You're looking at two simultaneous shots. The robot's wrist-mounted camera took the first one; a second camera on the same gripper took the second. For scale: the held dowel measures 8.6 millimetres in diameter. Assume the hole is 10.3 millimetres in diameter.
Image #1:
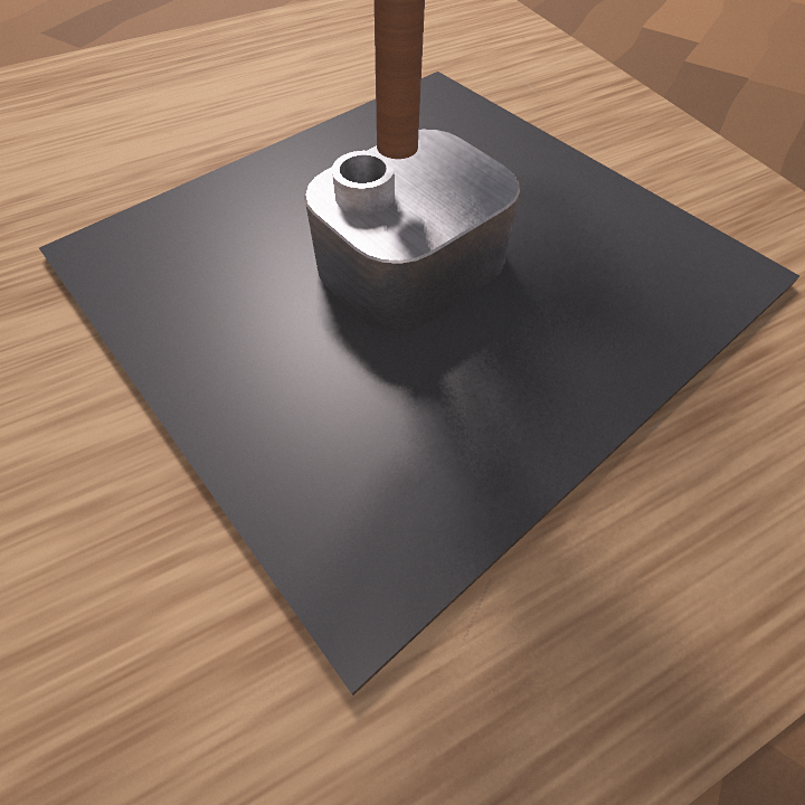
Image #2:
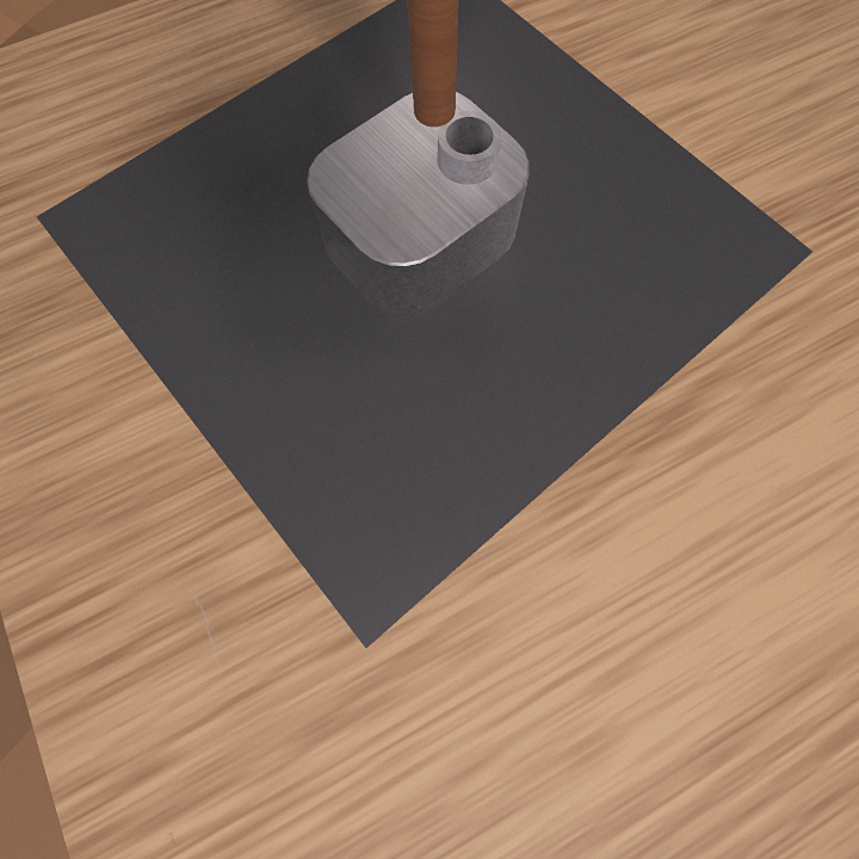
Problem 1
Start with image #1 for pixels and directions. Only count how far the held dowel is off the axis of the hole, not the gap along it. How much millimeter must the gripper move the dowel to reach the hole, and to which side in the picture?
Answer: 8 mm to the left

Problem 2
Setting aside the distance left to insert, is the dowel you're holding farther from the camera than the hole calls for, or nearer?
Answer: Nearer

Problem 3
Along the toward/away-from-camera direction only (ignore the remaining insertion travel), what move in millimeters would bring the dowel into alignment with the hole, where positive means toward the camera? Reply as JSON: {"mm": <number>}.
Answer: {"mm": -1}

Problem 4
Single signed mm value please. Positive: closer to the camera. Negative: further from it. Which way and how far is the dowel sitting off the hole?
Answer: 1

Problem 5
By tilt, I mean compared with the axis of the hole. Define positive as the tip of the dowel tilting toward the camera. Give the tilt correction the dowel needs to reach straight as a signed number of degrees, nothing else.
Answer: -2

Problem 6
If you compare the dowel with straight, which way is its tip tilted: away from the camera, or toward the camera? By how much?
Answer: Toward the camera, 2 degrees
